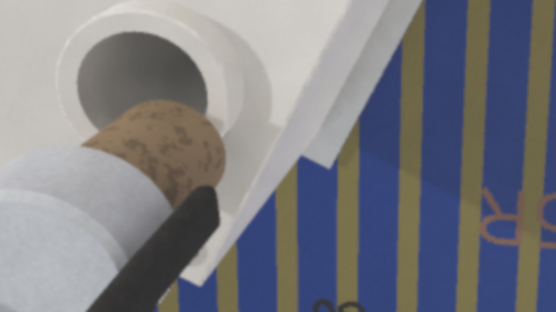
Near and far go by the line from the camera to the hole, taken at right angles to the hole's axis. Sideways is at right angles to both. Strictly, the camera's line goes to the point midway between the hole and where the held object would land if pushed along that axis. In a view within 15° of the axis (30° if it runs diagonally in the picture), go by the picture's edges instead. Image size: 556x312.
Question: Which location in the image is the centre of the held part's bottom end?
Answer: (168, 153)
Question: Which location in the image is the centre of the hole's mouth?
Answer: (142, 92)
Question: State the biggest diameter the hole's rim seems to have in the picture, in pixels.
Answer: 135 px
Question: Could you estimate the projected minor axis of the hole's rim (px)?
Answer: 115 px
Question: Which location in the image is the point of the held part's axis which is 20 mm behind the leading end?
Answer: (96, 222)
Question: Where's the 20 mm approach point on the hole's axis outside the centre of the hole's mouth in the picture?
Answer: (65, 154)
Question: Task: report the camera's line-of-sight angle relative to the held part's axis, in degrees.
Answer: 37 deg
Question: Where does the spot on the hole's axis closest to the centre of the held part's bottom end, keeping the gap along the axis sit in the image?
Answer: (142, 93)
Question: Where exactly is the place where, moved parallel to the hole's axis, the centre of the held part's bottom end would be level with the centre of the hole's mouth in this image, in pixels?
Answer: (168, 152)
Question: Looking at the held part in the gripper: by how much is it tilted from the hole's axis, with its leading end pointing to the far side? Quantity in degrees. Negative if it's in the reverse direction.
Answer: 0
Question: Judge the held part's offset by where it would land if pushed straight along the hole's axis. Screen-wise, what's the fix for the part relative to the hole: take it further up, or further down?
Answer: Take it further up on the screen.
